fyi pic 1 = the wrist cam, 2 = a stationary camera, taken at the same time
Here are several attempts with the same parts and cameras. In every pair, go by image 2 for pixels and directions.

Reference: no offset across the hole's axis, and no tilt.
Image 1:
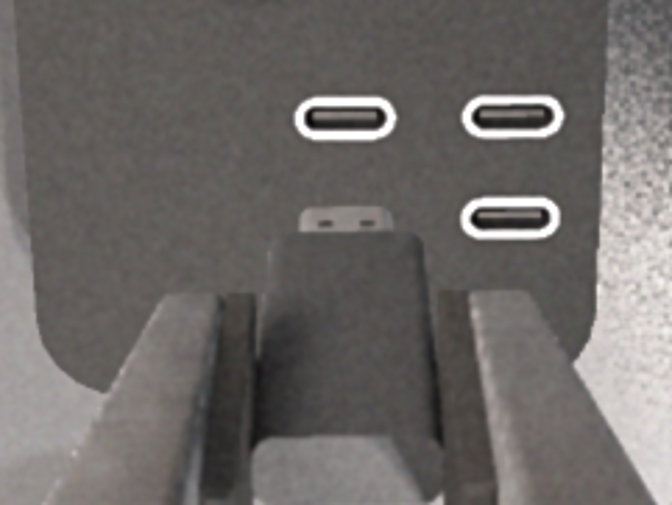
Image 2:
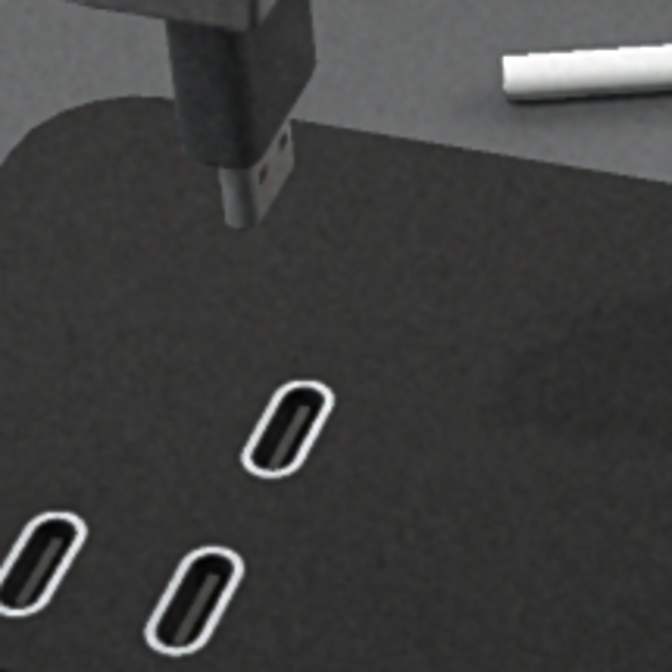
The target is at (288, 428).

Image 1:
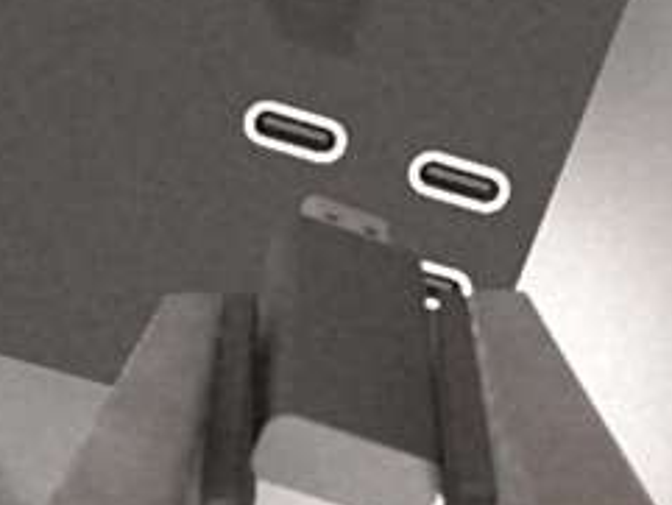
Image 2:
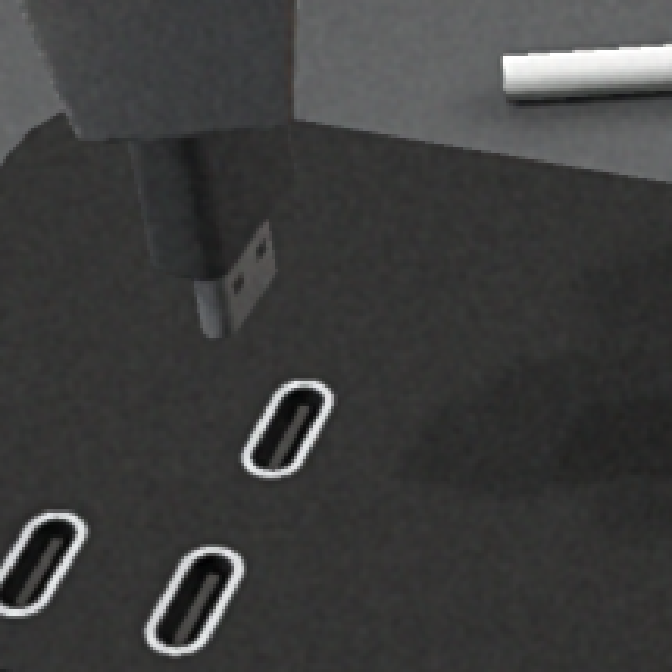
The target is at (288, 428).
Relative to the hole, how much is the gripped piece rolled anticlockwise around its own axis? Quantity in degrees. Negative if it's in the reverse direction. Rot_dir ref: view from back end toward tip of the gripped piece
-3.5
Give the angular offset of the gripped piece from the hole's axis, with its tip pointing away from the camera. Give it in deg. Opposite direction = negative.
-0.7
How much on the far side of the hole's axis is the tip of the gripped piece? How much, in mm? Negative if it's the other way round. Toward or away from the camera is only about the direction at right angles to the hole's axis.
-5
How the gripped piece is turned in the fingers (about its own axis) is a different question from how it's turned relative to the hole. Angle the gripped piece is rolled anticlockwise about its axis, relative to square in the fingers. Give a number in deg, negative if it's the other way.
-22.3

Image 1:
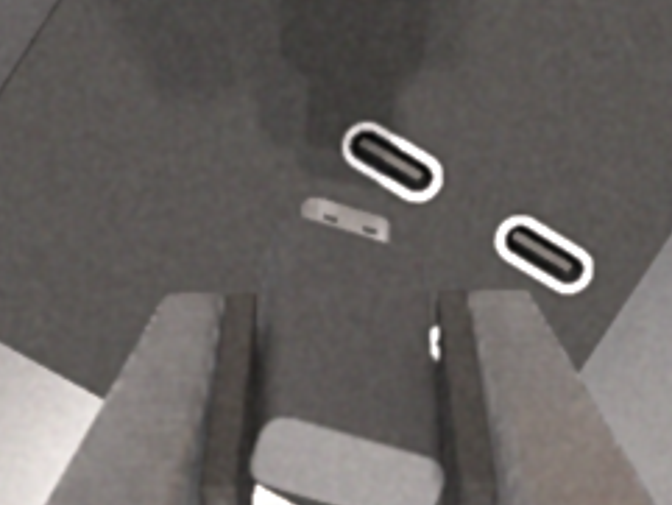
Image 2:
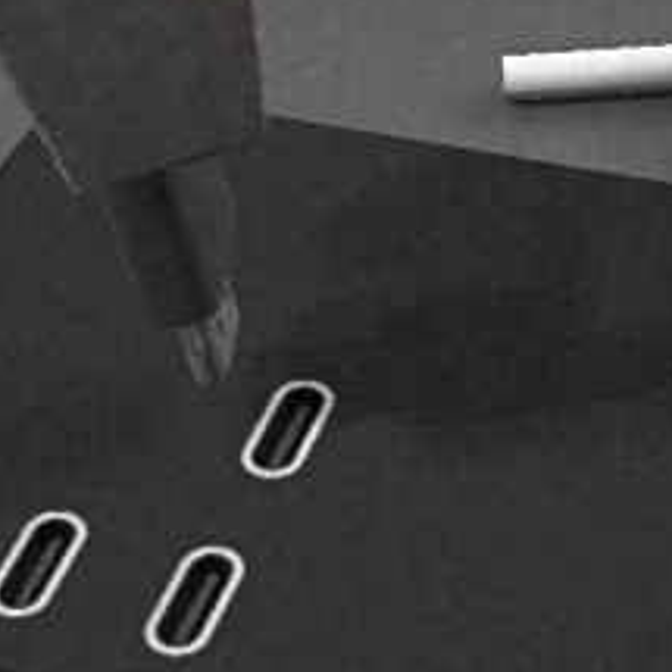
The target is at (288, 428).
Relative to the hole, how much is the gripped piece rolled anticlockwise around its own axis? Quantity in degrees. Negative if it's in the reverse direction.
14.9
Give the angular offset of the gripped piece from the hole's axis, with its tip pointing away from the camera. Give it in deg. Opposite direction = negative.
-5.0
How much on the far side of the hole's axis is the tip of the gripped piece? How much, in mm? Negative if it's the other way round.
4
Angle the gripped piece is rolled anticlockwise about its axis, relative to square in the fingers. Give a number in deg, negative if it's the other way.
-19.4

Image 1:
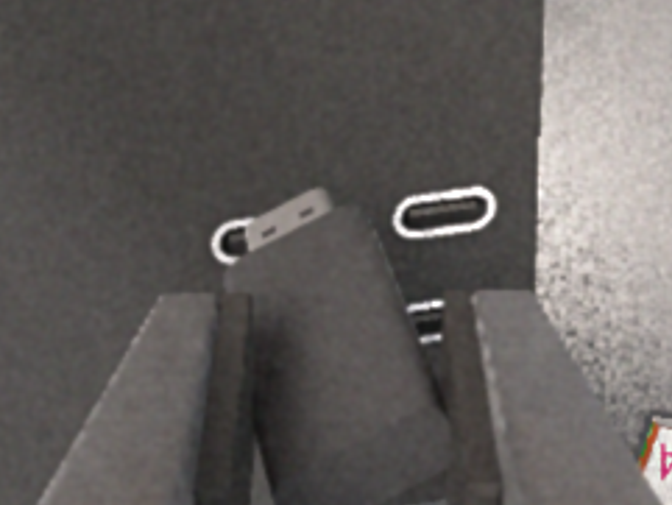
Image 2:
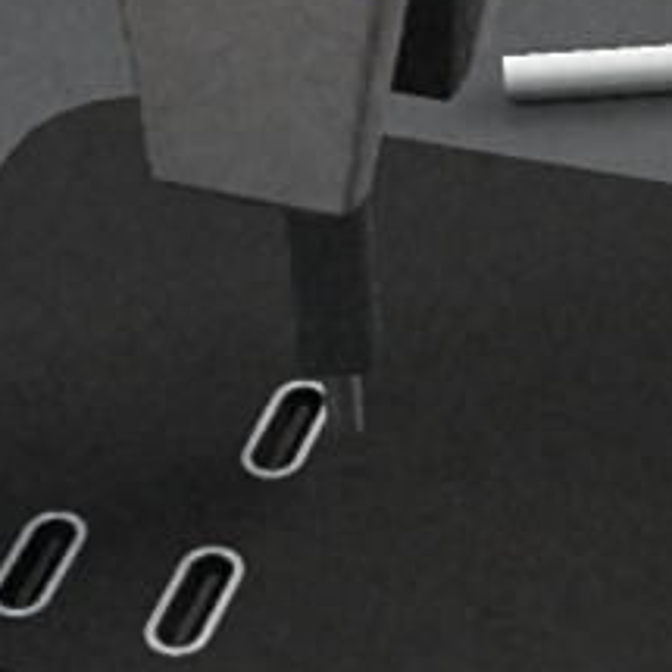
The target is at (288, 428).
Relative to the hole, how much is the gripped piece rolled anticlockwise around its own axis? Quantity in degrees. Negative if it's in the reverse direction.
24.2
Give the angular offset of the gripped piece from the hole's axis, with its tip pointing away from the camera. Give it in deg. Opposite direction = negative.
-3.2
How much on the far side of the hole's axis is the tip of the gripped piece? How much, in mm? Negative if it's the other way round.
-3
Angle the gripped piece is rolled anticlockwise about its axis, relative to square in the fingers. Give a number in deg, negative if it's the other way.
24.0

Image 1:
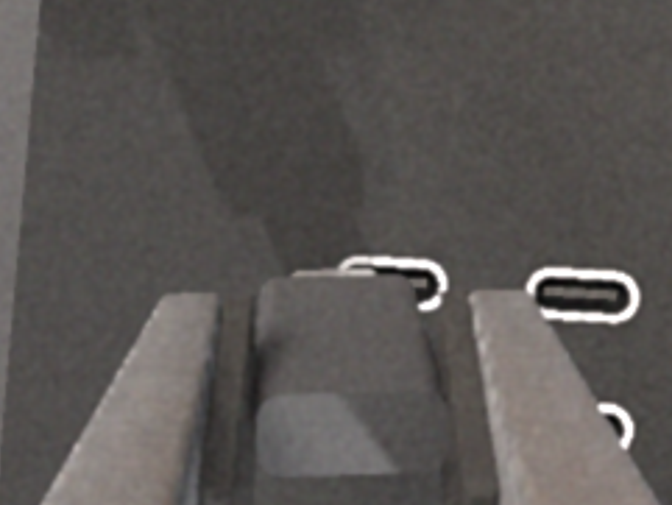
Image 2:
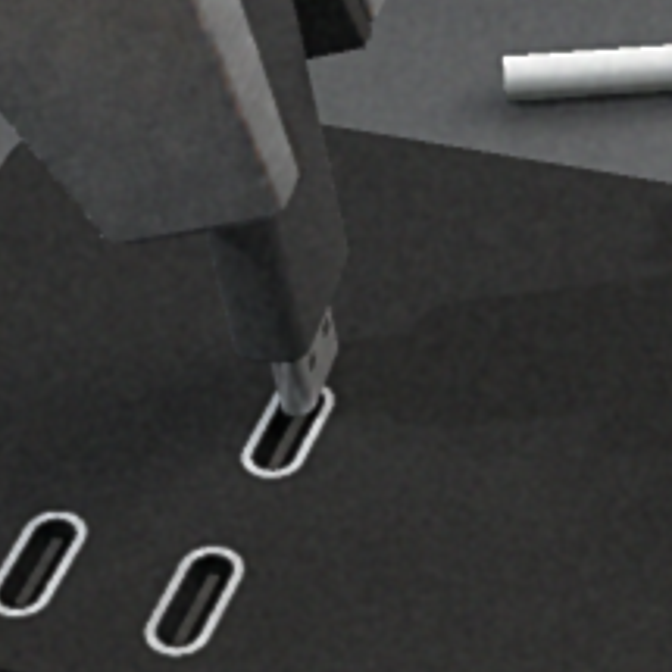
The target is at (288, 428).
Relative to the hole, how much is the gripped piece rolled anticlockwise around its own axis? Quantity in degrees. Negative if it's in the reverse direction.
4.7
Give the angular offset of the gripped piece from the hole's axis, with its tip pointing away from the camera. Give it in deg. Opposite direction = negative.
-1.2
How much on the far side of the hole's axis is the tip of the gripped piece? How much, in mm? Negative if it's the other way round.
5
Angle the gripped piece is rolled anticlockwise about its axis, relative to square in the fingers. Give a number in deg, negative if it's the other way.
0.1

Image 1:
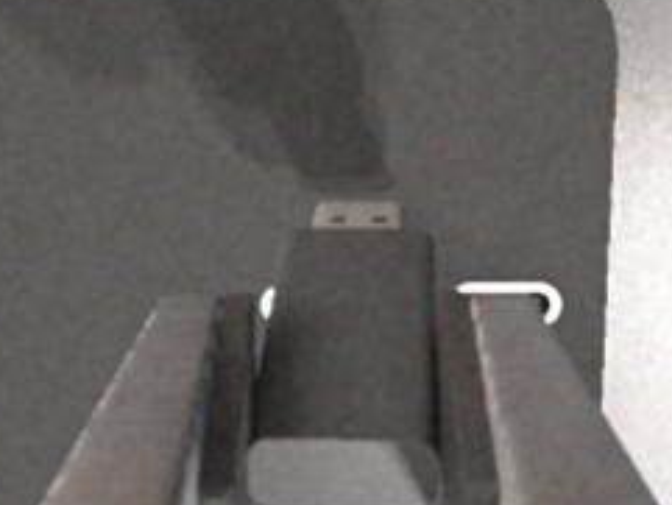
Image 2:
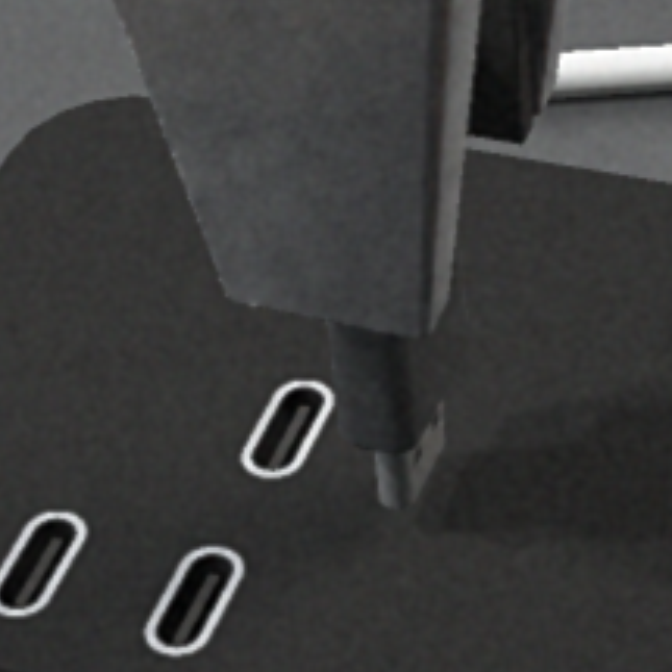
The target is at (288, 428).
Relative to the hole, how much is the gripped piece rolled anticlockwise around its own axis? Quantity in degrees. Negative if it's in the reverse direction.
0.0
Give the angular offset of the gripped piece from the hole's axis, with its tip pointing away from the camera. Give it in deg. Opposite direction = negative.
-1.9
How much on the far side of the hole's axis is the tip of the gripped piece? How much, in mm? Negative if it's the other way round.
-8
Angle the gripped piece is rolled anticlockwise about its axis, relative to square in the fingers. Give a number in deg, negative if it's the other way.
0.0
